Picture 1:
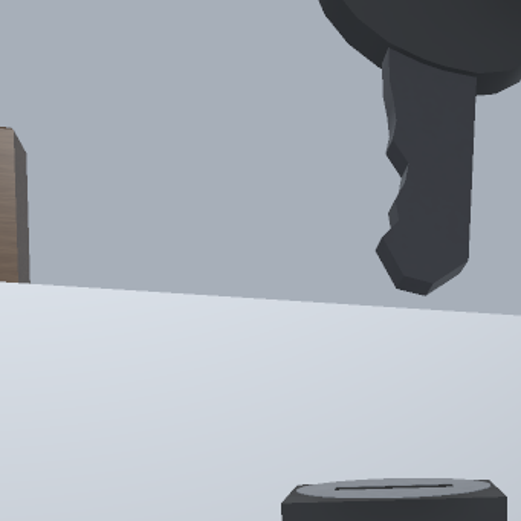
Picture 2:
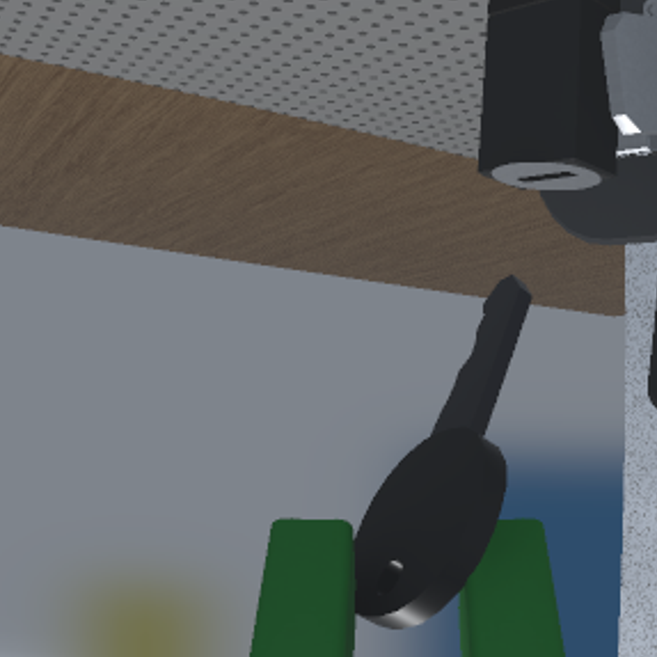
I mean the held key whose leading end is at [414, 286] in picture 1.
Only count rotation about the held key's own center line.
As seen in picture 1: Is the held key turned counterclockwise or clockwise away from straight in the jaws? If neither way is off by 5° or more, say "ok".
Counterclockwise
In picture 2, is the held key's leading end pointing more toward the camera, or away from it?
Away
